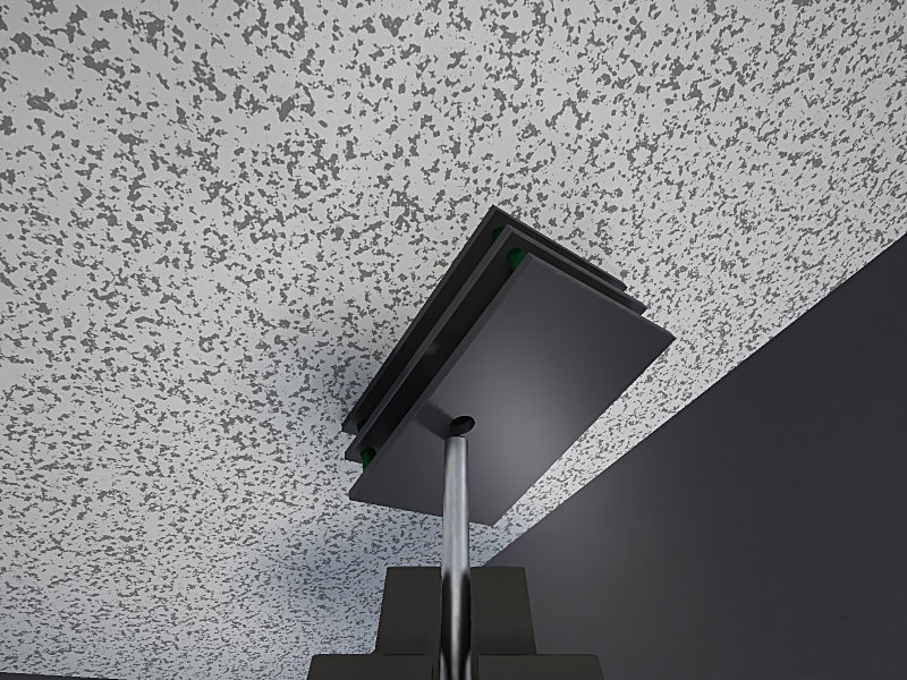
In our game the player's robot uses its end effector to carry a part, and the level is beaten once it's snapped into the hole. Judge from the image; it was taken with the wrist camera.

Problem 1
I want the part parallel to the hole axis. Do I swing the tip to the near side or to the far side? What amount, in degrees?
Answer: 13 degrees to the far side

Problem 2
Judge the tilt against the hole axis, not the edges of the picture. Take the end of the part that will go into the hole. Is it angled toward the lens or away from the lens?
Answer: Toward the lens

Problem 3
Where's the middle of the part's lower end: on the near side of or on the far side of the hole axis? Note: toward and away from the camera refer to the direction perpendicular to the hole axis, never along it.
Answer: Far side

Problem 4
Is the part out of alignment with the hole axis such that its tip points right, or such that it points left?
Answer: Right

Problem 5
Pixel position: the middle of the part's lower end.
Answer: [456, 438]

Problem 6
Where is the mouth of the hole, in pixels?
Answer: [462, 425]

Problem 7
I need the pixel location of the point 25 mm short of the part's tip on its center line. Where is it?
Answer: [456, 527]

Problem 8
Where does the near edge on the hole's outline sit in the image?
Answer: [459, 416]

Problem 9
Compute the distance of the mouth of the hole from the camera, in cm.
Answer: 14.9 cm

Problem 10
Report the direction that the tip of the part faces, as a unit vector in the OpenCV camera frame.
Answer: [0.00, -0.82, 0.58]

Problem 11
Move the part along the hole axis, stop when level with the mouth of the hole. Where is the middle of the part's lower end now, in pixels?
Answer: [455, 435]

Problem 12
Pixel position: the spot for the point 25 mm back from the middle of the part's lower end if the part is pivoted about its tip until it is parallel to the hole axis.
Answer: [480, 512]
